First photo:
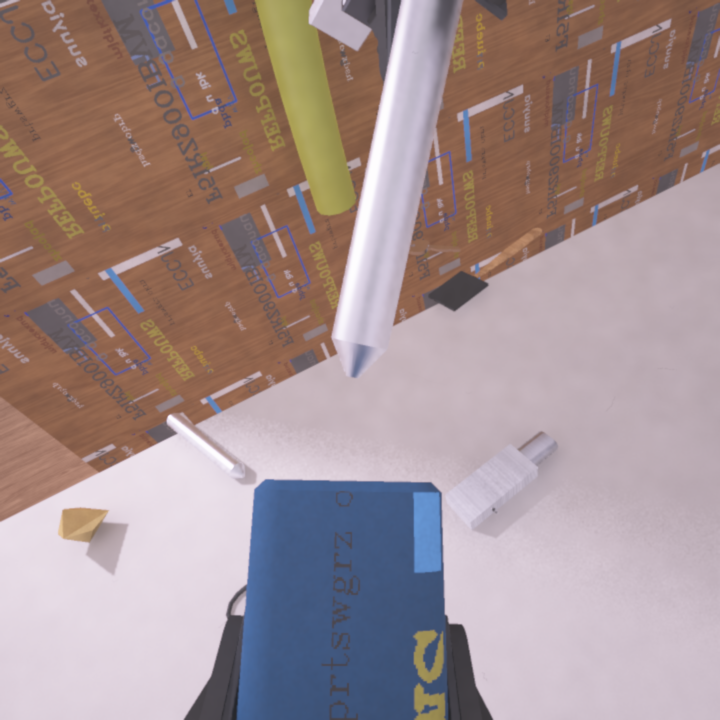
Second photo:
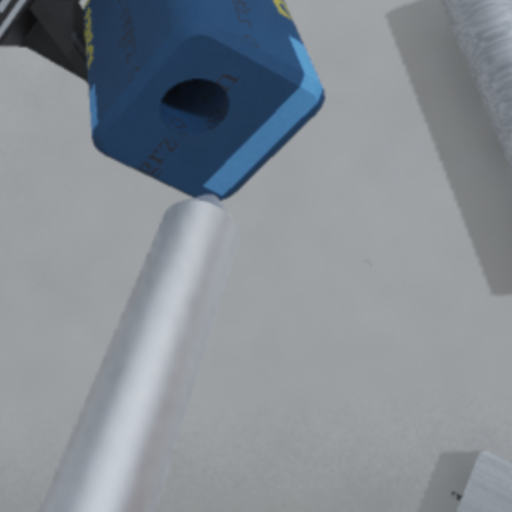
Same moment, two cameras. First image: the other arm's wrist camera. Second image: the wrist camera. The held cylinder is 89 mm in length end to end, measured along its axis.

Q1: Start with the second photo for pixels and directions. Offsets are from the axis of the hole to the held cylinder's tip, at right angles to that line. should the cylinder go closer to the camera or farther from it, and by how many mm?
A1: closer to the camera, 3 mm
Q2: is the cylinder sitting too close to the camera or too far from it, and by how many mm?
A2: too far from the camera, 3 mm
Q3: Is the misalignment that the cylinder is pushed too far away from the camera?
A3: Yes
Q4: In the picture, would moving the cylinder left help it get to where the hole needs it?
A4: No
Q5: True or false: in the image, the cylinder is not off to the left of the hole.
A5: False
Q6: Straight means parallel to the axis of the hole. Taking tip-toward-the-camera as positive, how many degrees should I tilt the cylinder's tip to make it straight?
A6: 7.0 degrees
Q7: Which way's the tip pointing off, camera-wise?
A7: Away from the camera.
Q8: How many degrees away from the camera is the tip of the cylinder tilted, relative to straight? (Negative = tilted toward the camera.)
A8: 7.0°
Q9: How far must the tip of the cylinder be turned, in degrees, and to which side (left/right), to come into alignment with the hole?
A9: 20.7 degrees, left
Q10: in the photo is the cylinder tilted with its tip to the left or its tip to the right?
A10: right
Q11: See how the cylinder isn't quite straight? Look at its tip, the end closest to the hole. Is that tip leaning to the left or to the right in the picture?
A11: Right
